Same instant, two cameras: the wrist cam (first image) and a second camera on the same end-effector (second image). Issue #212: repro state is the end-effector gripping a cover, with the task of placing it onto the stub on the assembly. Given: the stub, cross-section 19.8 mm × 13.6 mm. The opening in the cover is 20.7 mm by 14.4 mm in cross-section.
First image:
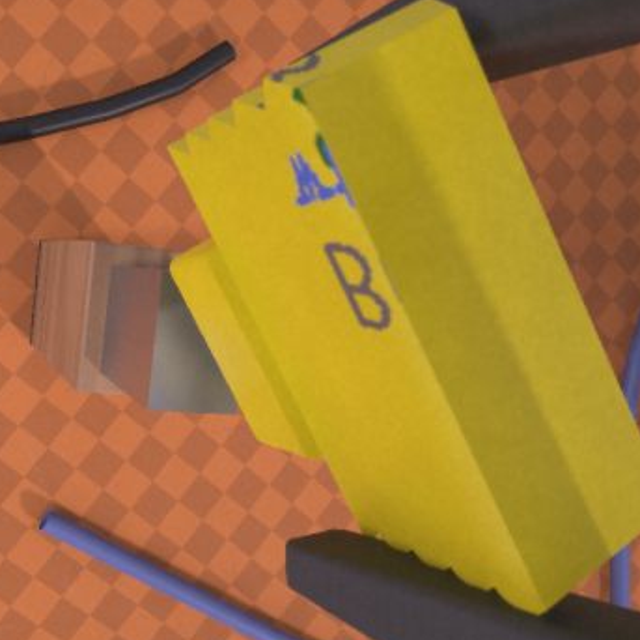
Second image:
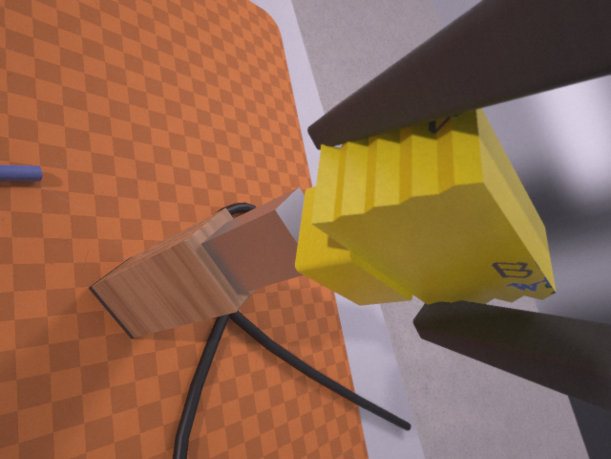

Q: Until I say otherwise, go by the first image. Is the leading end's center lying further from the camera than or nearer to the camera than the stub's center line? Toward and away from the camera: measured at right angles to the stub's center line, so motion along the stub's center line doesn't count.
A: Further
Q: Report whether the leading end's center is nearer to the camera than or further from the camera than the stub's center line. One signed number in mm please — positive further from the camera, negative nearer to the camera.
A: 6.0
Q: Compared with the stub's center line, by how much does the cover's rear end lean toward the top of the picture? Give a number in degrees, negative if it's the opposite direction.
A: 6
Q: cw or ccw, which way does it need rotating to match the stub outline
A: cw
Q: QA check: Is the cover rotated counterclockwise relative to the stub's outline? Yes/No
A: Yes
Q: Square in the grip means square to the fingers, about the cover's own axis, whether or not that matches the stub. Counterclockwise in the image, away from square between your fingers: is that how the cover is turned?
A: Yes
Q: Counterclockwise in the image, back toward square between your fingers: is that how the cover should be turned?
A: No
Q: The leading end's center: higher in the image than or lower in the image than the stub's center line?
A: Higher
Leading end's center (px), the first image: (277, 317)
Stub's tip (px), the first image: (199, 344)
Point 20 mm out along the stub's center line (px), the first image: (254, 365)
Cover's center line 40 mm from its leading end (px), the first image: (482, 315)
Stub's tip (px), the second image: (307, 228)
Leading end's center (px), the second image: (334, 249)
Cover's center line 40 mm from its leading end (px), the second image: (508, 213)
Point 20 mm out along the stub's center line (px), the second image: (367, 204)
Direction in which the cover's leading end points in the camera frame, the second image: [-0.77, 0.20, 0.60]
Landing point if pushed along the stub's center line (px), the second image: (306, 258)
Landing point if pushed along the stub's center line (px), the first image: (250, 311)
